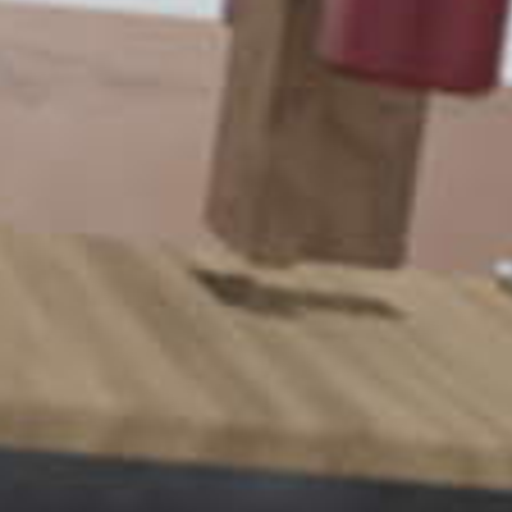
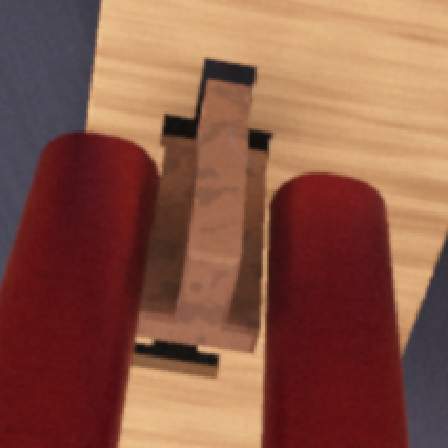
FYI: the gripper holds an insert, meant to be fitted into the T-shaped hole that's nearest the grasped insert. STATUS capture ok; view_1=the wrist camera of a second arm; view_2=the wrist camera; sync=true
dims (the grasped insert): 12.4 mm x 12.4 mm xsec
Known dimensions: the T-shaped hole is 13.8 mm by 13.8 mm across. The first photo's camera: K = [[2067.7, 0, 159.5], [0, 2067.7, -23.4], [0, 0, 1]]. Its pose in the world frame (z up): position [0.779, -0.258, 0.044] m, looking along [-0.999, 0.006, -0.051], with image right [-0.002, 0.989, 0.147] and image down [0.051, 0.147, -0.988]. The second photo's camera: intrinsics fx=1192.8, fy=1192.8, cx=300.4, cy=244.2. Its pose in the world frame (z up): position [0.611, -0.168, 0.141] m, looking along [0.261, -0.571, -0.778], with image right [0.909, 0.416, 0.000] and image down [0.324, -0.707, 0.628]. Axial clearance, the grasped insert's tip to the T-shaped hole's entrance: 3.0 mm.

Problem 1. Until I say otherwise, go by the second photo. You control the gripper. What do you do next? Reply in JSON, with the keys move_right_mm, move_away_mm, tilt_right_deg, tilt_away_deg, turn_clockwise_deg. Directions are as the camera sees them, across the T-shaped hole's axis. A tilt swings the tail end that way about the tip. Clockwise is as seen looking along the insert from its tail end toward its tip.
{"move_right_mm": 0.0, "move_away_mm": 0.0, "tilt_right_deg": 0, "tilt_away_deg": 0, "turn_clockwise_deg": 0}
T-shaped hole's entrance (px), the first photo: (300, 299)
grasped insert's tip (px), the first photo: (307, 256)
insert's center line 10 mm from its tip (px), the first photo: (328, 116)
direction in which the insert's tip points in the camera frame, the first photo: [-0.15, 0.99, 0.05]
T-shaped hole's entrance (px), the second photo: (222, 110)
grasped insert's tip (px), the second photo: (221, 123)
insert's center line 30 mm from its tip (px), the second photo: (205, 286)
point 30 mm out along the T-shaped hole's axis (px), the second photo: (207, 266)
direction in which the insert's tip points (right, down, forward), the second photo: [0.00, -0.63, 0.78]
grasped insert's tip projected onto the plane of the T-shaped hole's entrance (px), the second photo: (222, 110)
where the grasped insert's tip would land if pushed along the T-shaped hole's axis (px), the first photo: (300, 299)
